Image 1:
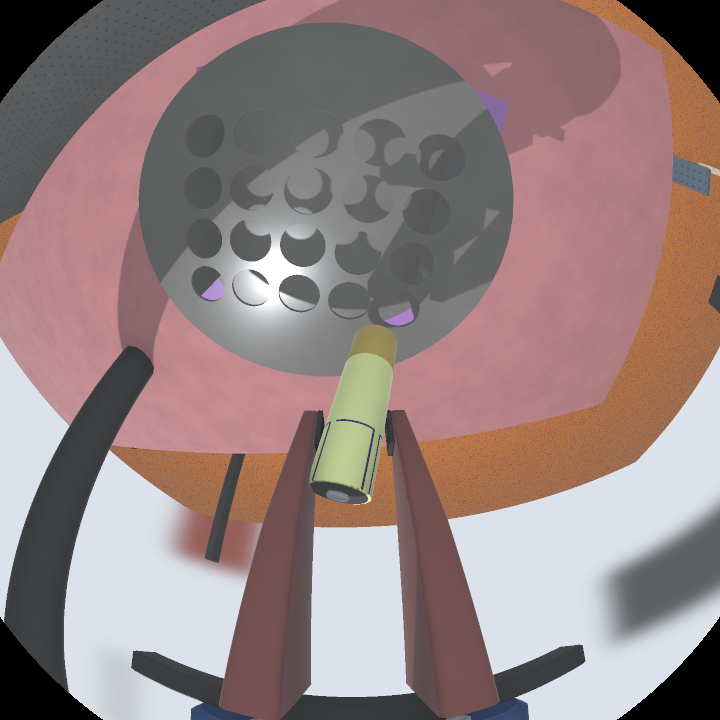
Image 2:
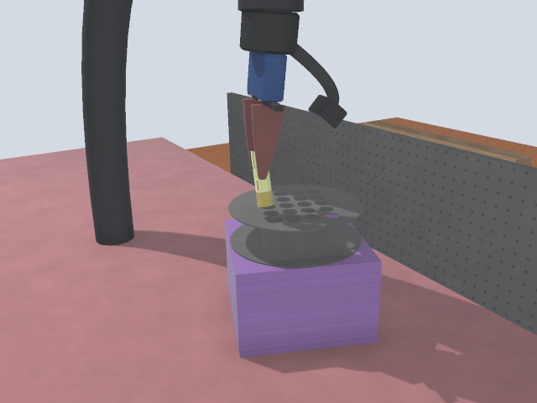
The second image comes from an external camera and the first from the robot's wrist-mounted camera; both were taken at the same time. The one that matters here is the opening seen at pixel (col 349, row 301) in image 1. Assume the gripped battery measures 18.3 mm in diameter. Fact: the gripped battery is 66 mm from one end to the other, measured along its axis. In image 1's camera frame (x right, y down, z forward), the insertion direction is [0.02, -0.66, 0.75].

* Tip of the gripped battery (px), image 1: (375, 341)
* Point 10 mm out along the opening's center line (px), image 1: (348, 313)
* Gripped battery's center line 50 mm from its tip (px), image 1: (349, 448)
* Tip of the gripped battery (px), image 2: (265, 205)
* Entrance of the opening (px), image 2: (271, 213)
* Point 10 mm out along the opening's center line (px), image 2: (271, 205)
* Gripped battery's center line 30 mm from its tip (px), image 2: (262, 180)
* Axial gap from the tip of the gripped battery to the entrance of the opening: 14.9 mm
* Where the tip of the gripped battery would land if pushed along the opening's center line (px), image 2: (265, 217)
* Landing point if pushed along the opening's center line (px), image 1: (374, 322)

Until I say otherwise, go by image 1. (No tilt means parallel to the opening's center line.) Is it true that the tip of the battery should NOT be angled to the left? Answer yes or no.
no

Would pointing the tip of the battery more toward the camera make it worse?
Yes

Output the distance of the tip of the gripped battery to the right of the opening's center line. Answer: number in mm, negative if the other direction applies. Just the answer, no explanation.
11.8

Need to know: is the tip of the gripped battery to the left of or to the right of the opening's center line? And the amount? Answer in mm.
Right, 11.8 mm

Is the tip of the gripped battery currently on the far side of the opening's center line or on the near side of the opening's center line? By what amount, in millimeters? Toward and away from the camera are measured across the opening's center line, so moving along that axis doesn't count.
Far side, 10.6 mm

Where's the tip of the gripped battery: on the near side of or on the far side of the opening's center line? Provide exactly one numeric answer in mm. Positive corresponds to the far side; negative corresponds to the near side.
10.6
